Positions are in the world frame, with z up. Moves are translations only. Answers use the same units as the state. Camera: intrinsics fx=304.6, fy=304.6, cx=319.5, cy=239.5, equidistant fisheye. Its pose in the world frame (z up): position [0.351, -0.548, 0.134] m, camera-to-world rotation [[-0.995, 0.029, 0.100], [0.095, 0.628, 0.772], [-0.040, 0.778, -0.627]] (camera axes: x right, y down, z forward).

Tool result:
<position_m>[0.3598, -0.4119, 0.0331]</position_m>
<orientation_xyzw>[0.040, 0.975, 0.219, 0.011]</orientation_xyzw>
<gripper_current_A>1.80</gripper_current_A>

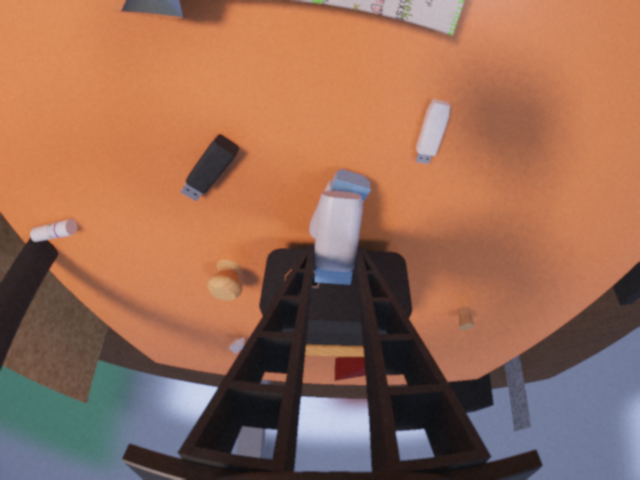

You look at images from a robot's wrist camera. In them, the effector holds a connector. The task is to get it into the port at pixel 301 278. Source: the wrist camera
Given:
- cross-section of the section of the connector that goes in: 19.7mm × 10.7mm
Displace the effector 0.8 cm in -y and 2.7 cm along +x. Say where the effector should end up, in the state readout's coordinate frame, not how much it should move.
[0.3868, -0.4199, 0.0331]

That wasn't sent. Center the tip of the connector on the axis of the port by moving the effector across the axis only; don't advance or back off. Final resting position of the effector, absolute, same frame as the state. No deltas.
[0.3783, -0.4137, 0.0250]
